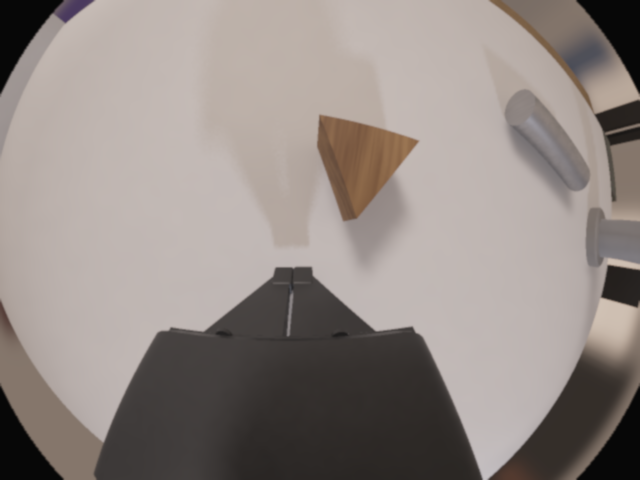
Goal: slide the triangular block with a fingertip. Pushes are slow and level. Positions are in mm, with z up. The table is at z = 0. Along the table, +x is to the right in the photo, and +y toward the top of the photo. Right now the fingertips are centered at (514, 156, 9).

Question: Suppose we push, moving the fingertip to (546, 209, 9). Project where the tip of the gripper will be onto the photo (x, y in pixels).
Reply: (353, 173)

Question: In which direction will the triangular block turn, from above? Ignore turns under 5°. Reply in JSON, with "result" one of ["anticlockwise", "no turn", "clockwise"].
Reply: {"result": "anticlockwise"}
